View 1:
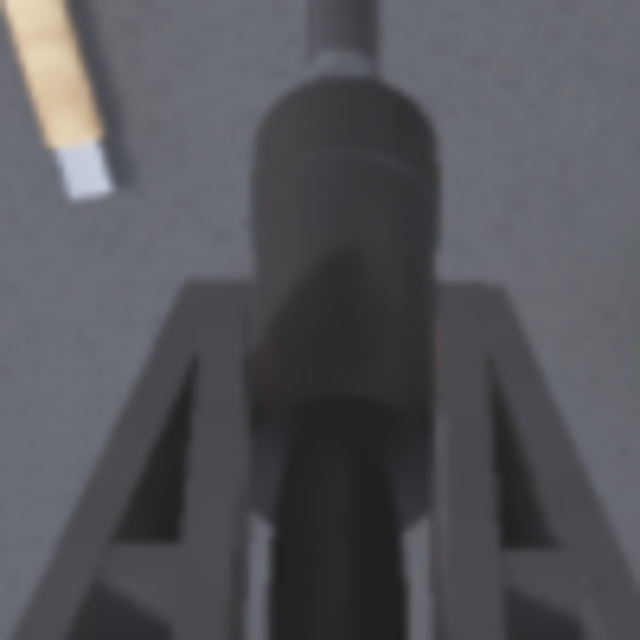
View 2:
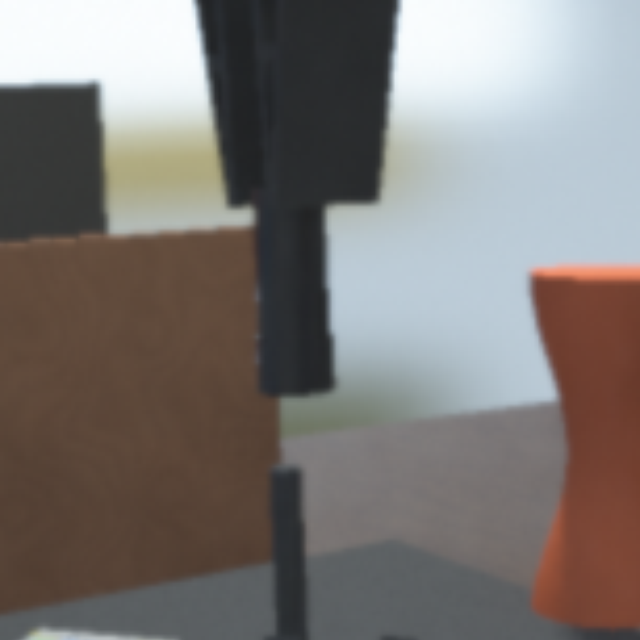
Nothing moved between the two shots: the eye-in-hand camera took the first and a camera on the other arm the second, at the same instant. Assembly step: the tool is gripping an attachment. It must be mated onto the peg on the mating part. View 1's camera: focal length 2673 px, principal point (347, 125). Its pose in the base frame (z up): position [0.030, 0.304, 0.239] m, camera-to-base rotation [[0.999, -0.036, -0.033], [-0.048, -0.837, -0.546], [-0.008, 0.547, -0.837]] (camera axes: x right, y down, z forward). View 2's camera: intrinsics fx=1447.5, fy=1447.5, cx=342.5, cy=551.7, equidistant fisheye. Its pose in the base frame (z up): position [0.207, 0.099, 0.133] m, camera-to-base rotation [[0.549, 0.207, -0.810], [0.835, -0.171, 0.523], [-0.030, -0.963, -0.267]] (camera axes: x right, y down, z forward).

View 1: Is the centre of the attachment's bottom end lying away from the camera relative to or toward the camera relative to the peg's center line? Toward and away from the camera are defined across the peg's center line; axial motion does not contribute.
toward

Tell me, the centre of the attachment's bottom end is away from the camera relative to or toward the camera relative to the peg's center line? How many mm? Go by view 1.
2.3 mm toward
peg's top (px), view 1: (343, 85)
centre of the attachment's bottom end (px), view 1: (346, 151)
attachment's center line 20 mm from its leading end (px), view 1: (343, 349)
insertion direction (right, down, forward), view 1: [0.01, -0.55, 0.84]
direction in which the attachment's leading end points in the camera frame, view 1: [0.01, -0.55, 0.83]
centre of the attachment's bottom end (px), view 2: (296, 391)
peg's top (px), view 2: (285, 466)
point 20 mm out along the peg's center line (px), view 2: (280, 335)
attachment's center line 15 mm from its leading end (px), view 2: (292, 291)
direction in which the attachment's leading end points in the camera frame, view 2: [0.04, 0.96, 0.27]
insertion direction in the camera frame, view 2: [0.03, 0.96, 0.27]
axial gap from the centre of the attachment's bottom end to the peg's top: 11.4 mm
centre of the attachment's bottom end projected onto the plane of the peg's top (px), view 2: (299, 465)
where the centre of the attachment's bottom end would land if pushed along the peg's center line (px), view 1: (347, 56)

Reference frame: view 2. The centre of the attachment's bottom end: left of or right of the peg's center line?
right

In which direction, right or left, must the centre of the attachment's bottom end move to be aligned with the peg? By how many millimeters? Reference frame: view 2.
2.2 mm left

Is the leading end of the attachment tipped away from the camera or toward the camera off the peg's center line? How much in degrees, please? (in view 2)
0°
